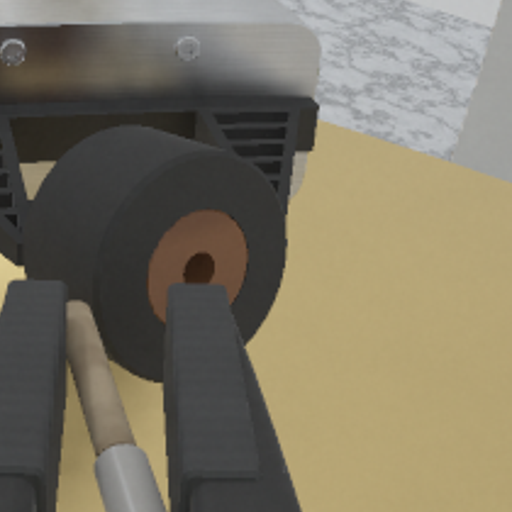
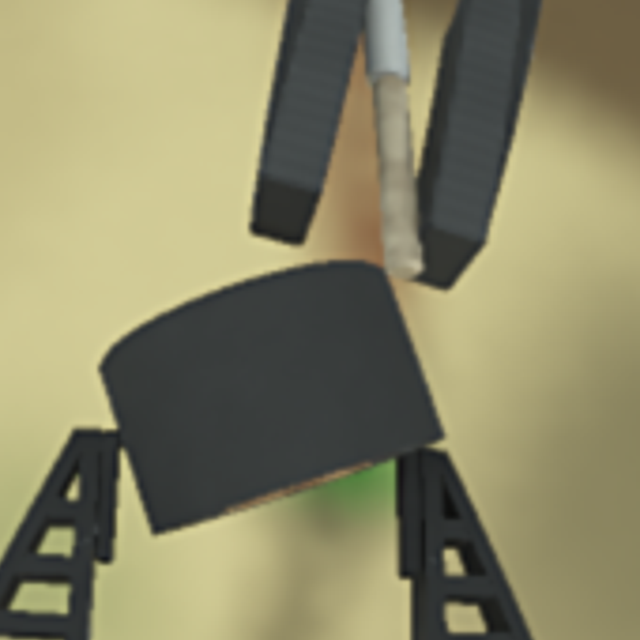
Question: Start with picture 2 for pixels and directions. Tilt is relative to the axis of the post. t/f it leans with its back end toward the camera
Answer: false
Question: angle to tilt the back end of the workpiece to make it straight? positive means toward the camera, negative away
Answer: +15°
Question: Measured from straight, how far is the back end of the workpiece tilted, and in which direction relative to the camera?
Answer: 15°, away from the camera
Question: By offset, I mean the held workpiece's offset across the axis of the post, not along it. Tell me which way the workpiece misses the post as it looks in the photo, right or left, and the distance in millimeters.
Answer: Left, 19.7 millimeters
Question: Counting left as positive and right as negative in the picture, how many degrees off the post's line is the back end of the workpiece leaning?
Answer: -19°
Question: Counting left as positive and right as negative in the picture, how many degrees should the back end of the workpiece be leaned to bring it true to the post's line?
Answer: 19°
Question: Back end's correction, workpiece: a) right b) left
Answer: b
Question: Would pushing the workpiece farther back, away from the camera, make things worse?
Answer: No
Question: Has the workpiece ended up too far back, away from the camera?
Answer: No
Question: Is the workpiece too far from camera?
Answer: No
